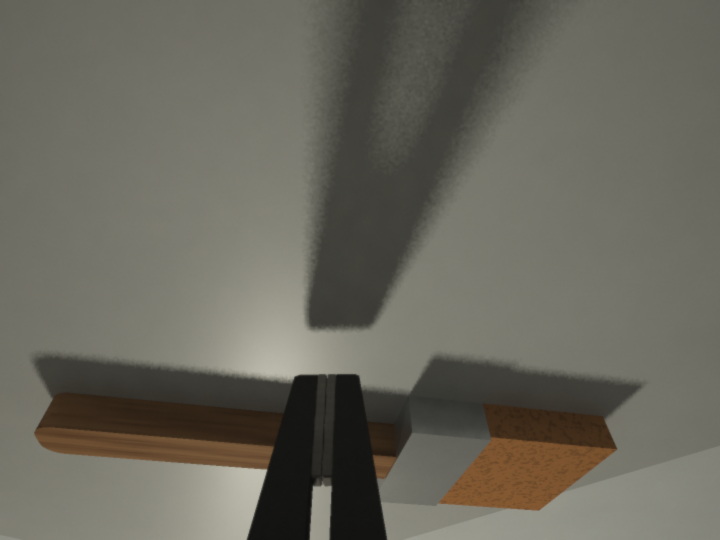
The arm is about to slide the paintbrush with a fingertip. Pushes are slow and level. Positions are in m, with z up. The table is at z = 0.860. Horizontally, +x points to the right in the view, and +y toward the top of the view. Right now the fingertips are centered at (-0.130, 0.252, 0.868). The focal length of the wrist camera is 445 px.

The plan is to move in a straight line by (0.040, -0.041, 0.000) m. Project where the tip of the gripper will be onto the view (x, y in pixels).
(448, 445)

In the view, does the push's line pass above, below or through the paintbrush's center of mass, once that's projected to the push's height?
Above it

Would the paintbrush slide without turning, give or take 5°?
No.

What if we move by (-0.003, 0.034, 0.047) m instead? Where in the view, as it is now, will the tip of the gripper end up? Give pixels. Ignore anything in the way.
(283, 517)

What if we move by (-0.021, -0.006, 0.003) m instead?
(254, 399)

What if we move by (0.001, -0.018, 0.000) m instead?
(335, 411)
